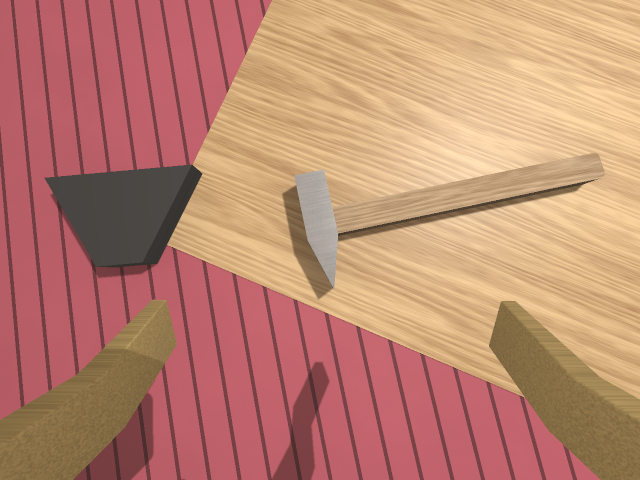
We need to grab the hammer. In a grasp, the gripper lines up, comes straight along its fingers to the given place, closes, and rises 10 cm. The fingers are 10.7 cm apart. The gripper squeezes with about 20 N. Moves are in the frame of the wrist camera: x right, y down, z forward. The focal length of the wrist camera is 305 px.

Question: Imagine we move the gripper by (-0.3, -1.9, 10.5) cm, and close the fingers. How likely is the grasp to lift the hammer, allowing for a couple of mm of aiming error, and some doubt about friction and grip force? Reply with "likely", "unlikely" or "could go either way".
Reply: likely

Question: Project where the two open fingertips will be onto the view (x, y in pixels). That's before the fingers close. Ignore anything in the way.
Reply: (242, 252) and (400, 253)

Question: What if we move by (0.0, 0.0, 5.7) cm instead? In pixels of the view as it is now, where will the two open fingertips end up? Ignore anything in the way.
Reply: (225, 293) and (431, 294)

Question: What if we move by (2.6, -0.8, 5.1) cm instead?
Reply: (273, 279) and (488, 280)

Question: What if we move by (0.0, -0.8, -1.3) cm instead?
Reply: (150, 306) and (519, 307)

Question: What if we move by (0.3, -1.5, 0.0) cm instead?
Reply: (180, 277) and (503, 278)
